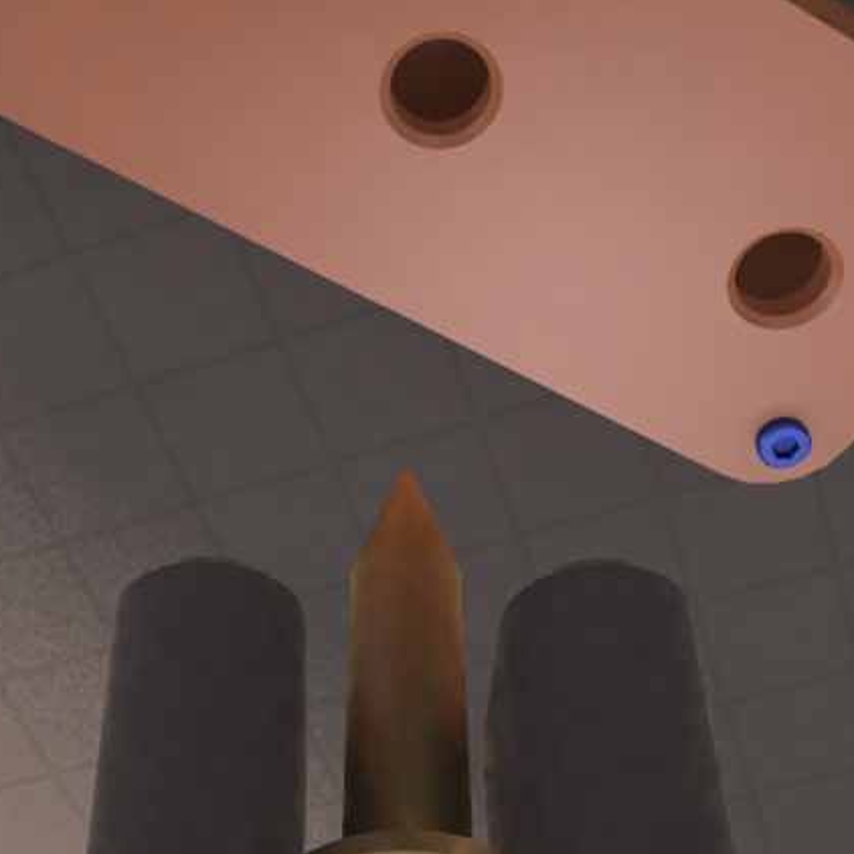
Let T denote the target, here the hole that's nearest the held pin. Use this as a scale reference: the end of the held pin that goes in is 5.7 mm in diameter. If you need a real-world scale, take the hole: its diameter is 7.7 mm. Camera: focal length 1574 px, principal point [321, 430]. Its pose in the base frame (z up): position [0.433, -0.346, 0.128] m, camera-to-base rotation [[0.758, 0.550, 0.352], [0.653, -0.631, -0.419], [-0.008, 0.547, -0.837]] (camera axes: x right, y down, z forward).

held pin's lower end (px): [405, 477]
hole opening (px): [441, 91]
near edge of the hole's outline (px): [436, 42]
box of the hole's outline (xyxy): [390, 42, 492, 139]
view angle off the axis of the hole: 21 degrees
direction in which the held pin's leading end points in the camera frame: [0.04, -0.59, 0.80]
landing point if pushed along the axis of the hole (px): [386, 176]
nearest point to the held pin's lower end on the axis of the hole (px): [483, 371]

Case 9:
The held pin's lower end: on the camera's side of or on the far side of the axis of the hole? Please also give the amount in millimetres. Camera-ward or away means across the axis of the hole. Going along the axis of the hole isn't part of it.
far side, 6.4 mm

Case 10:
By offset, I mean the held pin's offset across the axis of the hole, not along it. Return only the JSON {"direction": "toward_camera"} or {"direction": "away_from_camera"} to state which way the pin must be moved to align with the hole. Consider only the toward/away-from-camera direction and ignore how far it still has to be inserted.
{"direction": "toward_camera"}

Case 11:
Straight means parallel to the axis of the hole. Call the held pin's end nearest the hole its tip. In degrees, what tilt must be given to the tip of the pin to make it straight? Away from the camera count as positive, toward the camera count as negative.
+3°

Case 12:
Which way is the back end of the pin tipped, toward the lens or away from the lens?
Away from the lens

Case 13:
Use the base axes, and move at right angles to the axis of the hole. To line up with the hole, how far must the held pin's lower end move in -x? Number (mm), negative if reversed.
1.5

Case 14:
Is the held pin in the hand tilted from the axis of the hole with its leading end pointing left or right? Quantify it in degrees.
right, 2 degrees

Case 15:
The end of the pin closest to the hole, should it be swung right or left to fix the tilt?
It should be swung left.

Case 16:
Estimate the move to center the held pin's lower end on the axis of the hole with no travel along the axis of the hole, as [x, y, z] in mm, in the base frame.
[-1.5, 7.9, 0.0]

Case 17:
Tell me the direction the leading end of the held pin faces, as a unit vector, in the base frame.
[-0.02, 0.06, -1.00]

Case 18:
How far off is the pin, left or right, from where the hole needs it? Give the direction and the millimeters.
4.8 mm left

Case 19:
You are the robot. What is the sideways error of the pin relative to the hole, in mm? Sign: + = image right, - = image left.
-4.8 mm
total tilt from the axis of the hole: 4 degrees
